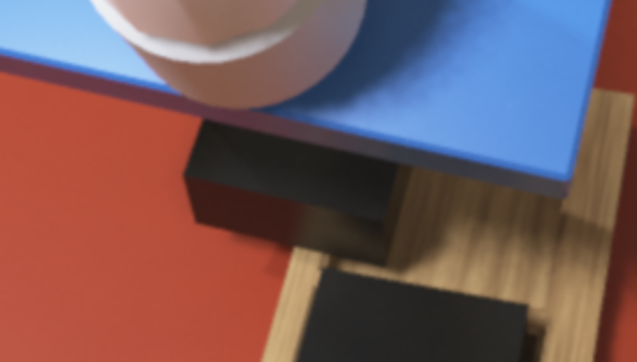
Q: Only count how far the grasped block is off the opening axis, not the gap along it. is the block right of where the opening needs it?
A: no

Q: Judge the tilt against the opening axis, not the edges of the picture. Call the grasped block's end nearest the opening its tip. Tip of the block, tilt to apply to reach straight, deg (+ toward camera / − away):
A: 6°

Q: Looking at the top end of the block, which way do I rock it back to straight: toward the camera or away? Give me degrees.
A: Away from the camera, 6°

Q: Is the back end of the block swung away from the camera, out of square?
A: No

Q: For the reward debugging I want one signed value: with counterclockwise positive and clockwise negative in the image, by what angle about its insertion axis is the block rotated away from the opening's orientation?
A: -2°

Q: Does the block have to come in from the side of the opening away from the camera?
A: Yes
